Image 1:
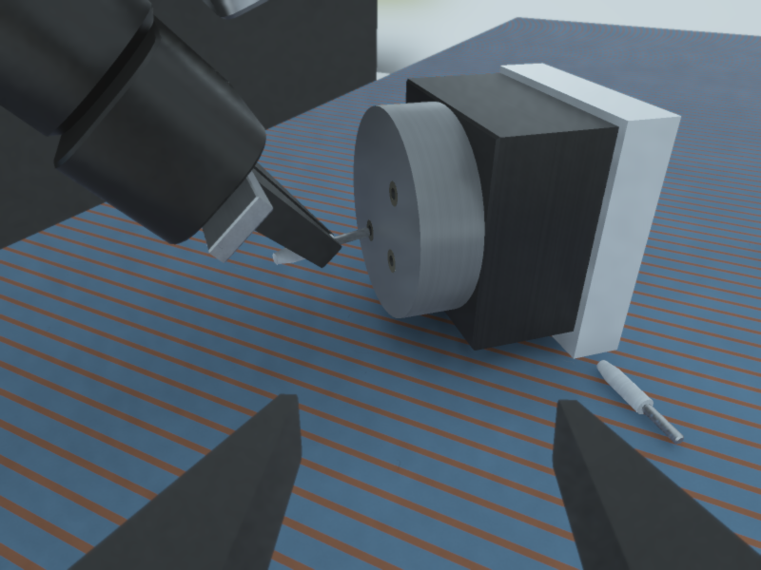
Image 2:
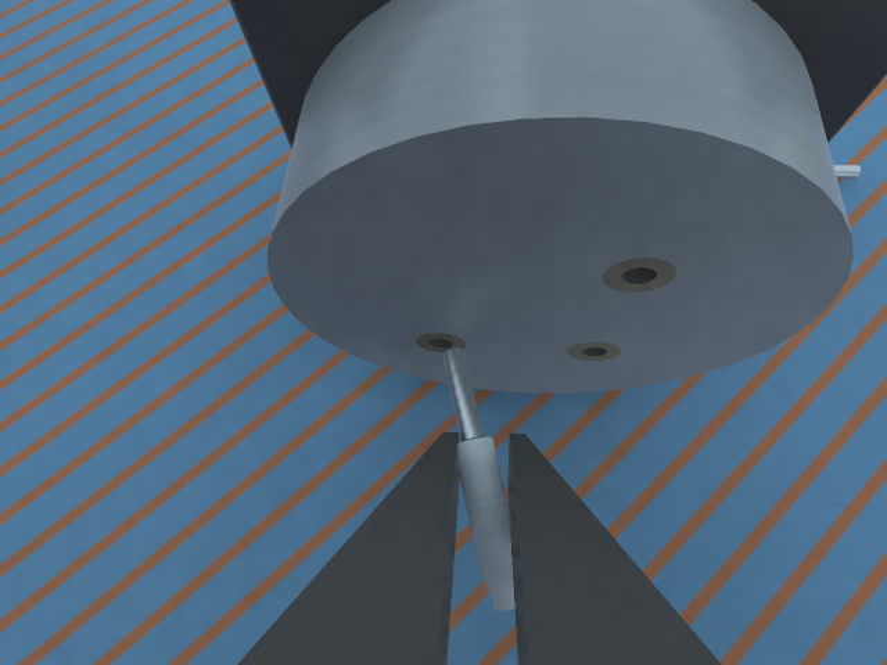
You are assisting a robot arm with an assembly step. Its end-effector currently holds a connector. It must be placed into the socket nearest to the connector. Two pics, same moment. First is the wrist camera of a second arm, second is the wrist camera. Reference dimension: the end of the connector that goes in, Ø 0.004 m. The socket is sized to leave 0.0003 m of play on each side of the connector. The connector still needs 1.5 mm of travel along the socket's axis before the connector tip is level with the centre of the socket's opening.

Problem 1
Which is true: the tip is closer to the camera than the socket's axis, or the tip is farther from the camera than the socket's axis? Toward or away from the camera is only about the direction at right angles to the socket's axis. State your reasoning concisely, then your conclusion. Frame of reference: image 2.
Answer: Image 2: tip at (452, 349), socket at (440, 343)
Image 1: tip at (368, 231), socket at (370, 230)
Let g be the gap along the axis, d the offset away from image 2's camera, and s the offset to the right in image 2
s ≈ 2.3 mm
In image 2 it looks 1.0 mm out along the axis: 0.93 g + 0.38 d = 1.0
In image 1 it looks 0.4 mm across the axis (down is positive): 0.86 d + 0.51 s = 0.4
Solving: g = 1.4 mm, d = -0.9 mm
=> Closer
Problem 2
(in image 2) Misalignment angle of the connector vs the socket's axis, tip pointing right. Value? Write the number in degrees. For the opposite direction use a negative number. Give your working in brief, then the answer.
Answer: Tip at (452, 349)
30 mm back along its center line: (489, 513)
If it were straight, that would be at (439, 516)
The difference has a component of 49.3 px right
At about 6.01 px/mm, that's 49.3 / 6.01 = 8.2 mm
Its rear end leans asin(8.2 / 30) = 16° that way, so its tip points left
=> -16
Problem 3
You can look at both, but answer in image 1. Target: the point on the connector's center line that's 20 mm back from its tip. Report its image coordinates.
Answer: (328, 243)
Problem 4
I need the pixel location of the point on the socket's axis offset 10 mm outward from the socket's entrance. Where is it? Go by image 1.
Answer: (348, 233)
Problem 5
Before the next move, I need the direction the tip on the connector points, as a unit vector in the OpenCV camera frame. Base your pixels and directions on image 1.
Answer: [0.83, -0.29, 0.48]
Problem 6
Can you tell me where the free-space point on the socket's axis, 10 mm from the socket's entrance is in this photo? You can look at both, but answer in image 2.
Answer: (436, 393)
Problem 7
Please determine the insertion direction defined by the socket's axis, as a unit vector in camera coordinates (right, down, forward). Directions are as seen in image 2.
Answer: [0.08, -0.92, 0.40]
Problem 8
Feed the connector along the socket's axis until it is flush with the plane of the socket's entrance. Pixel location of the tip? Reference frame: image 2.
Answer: (452, 342)
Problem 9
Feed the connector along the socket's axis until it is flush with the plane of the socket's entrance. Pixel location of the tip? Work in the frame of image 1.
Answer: (371, 231)
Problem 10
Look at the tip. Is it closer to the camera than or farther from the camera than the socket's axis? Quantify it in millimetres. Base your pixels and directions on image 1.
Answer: 2.5 mm closer
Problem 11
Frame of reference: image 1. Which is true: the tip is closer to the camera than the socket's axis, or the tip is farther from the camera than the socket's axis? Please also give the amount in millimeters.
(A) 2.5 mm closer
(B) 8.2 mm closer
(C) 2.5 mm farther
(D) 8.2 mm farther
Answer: A
